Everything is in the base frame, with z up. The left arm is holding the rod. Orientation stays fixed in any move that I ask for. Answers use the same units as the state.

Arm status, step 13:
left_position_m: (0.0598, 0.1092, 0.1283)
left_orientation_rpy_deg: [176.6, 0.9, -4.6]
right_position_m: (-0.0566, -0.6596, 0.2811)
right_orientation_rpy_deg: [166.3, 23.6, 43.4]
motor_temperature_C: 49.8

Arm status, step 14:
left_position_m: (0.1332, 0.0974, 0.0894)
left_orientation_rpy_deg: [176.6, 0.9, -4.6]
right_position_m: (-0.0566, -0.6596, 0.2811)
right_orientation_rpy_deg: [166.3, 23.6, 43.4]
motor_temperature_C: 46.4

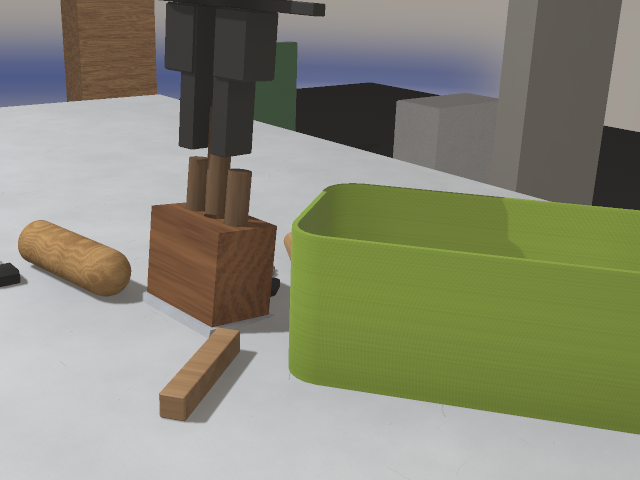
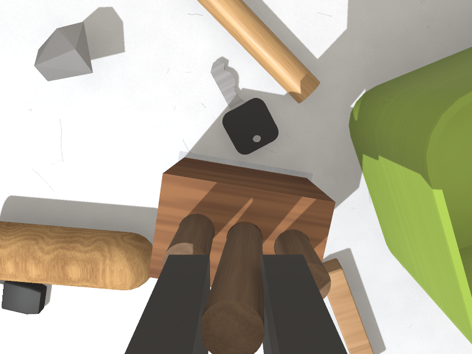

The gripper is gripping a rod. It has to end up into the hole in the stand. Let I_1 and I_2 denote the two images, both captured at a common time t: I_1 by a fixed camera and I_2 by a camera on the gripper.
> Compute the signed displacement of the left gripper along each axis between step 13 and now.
(0.0734, -0.0118, -0.0389)
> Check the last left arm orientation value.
[176.6, 0.9, -4.6]
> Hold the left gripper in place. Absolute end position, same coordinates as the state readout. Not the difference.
(0.1332, 0.0974, 0.0894)
